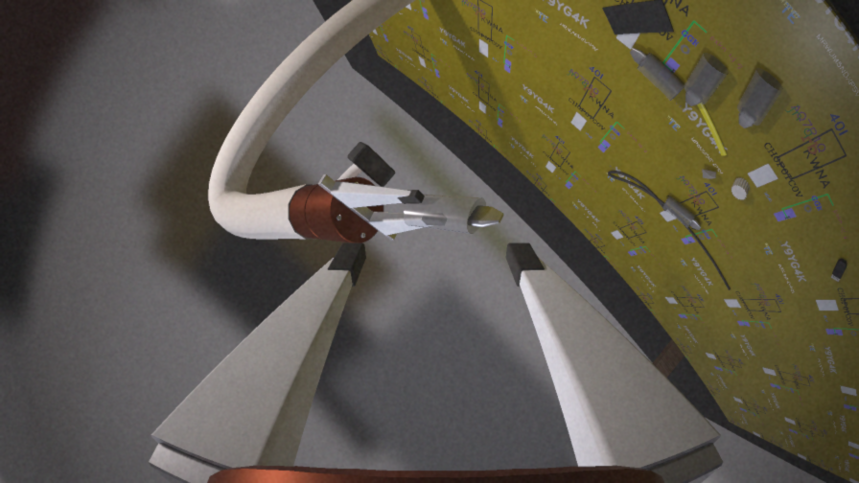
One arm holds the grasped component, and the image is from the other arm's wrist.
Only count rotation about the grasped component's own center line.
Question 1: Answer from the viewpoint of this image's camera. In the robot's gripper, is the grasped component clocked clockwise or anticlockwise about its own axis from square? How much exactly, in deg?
Clockwise, 20°

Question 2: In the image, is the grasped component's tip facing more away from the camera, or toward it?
Toward

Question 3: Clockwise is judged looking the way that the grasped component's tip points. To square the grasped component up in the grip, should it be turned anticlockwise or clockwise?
Clockwise

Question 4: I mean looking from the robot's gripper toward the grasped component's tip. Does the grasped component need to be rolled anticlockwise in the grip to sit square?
No
